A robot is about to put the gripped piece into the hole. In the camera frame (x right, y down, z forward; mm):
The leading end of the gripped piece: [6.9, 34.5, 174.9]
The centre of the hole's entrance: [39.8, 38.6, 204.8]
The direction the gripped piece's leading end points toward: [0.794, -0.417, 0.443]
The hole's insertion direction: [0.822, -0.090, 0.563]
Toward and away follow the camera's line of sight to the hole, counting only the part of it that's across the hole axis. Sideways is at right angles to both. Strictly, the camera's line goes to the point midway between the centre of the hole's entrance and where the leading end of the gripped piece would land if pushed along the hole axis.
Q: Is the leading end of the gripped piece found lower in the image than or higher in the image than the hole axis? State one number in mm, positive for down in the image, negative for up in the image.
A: -5.7

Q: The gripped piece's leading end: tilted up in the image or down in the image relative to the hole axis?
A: up

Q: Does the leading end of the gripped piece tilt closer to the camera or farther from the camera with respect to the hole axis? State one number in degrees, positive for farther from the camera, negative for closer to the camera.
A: -11

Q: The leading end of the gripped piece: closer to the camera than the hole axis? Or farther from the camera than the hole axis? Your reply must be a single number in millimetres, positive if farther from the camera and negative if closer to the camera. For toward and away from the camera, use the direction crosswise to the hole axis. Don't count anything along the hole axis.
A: -8.3
